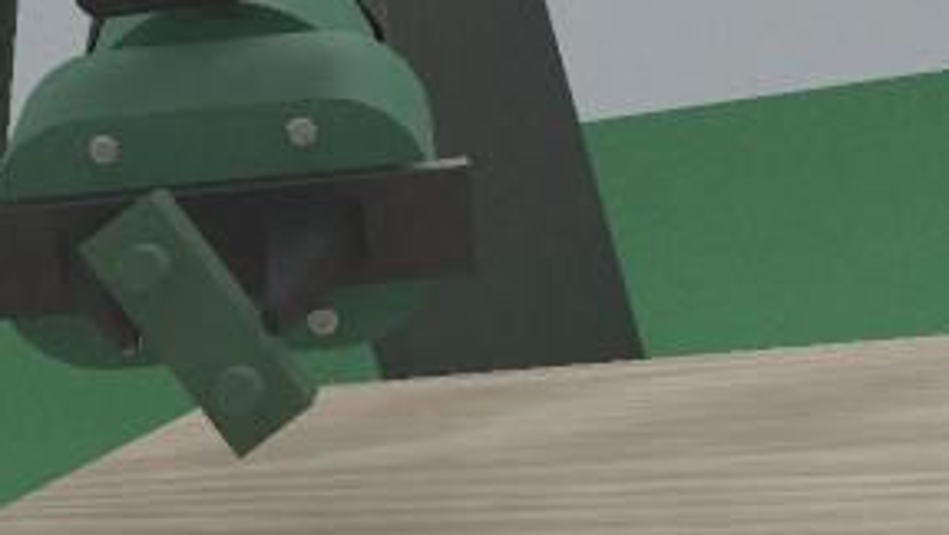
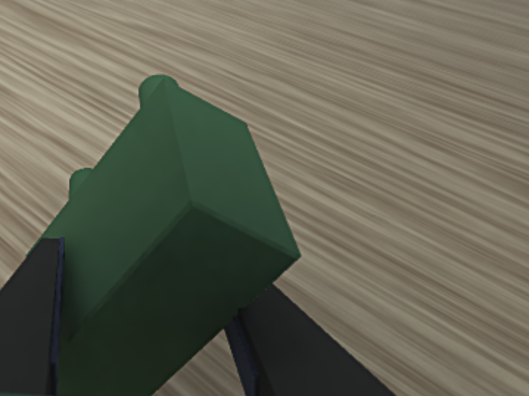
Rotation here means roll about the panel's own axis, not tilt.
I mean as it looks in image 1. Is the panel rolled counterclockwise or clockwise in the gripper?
counterclockwise
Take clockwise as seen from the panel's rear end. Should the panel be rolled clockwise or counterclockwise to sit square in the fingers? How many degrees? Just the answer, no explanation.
counterclockwise, 32°
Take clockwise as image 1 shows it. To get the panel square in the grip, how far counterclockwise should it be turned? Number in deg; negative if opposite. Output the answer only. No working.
-32
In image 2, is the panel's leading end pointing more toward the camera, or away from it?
away
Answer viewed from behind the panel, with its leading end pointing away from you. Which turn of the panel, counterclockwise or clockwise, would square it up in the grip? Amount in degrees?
counterclockwise, 32°
